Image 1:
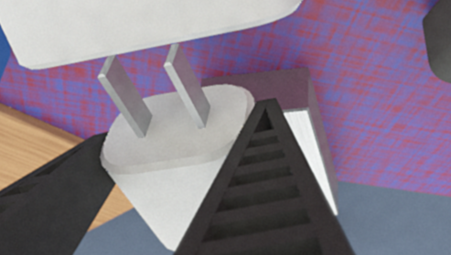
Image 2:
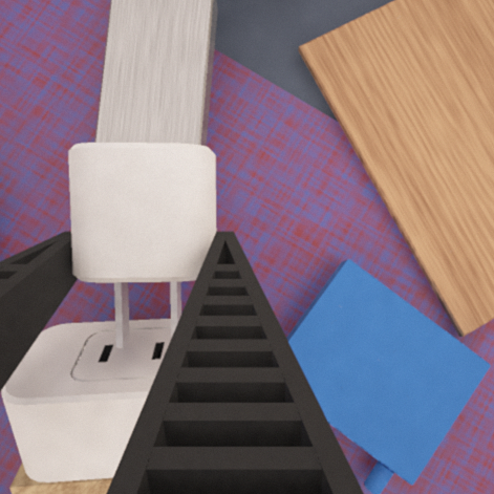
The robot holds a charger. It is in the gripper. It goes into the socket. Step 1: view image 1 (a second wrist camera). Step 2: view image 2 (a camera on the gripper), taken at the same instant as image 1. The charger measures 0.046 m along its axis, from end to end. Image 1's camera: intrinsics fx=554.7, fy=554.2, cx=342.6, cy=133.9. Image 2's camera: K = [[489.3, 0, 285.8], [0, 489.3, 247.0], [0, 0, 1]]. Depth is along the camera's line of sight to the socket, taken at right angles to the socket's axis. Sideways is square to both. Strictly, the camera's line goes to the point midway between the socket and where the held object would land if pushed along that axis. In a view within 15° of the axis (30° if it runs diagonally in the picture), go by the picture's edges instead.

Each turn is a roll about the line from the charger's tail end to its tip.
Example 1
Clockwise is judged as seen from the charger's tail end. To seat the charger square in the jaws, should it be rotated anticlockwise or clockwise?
clockwise

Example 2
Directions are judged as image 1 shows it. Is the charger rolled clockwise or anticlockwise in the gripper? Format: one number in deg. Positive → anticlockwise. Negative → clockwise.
-4
